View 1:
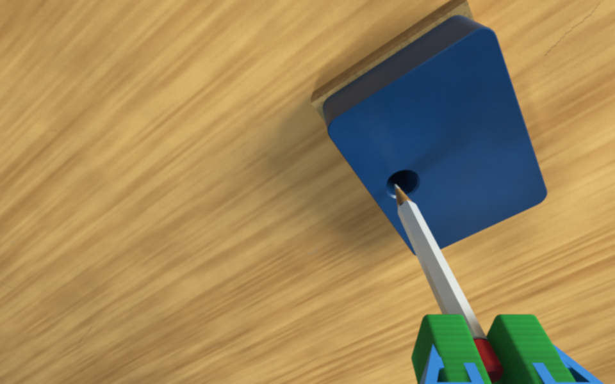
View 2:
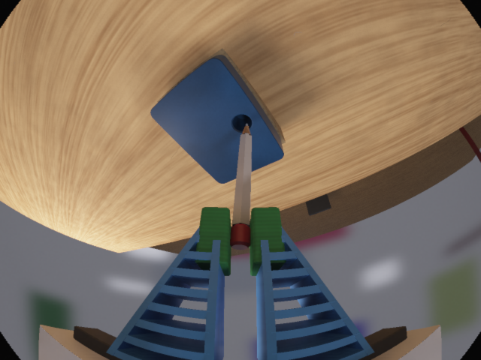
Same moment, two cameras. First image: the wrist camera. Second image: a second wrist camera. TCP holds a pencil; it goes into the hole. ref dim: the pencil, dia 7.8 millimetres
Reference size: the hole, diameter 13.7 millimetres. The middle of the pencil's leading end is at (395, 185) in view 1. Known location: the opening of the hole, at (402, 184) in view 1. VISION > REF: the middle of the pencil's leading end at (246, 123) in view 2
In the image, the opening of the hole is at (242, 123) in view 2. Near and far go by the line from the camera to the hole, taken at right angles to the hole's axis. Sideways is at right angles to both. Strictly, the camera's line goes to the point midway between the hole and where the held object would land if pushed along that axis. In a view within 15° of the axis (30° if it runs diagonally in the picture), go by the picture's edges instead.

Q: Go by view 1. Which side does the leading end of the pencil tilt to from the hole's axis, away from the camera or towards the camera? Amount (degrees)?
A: 2° away
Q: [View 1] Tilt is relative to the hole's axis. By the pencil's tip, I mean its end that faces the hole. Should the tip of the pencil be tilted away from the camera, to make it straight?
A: No
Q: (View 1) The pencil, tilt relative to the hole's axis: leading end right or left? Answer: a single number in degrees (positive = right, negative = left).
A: -1
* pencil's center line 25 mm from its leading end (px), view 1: (412, 220)
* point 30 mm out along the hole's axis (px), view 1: (424, 230)
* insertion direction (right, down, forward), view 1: [-0.06, -0.59, 0.81]
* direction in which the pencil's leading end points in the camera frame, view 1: [-0.05, -0.55, 0.83]
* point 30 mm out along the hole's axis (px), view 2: (239, 148)
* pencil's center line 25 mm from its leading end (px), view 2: (245, 145)
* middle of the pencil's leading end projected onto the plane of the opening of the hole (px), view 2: (246, 123)
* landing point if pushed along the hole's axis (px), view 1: (395, 184)
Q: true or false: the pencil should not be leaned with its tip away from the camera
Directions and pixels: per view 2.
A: false
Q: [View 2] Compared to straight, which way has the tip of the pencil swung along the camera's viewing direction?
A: Toward the camera
